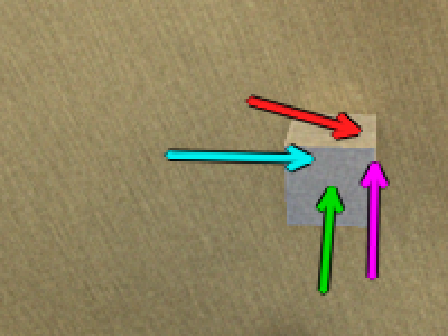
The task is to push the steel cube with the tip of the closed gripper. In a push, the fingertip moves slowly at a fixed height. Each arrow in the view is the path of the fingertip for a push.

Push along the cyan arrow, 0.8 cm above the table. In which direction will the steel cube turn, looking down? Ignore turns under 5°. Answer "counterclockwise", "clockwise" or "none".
none
